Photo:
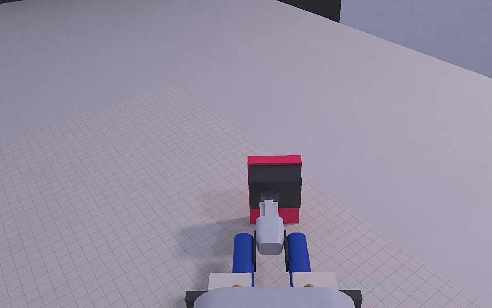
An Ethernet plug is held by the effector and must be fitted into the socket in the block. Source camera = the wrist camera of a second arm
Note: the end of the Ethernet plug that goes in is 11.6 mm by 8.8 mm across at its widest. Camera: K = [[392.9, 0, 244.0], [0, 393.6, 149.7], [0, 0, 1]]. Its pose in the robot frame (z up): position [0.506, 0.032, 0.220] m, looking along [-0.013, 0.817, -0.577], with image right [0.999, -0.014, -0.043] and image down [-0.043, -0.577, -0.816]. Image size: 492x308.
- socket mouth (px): [269, 196]
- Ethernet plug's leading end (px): [268, 205]
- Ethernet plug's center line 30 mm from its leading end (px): [270, 242]
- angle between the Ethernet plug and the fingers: 2.7°
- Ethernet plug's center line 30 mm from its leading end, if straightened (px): [269, 241]

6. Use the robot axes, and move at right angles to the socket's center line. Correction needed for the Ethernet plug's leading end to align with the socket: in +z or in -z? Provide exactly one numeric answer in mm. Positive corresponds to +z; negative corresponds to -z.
0.3

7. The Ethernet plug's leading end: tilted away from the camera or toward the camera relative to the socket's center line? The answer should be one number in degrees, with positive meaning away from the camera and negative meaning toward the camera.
-2.6

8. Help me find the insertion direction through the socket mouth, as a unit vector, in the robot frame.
[0.04, 1.00, 0.00]

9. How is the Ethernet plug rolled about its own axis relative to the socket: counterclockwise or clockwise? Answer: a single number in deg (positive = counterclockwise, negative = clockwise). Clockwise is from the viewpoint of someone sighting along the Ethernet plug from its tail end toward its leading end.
0.0
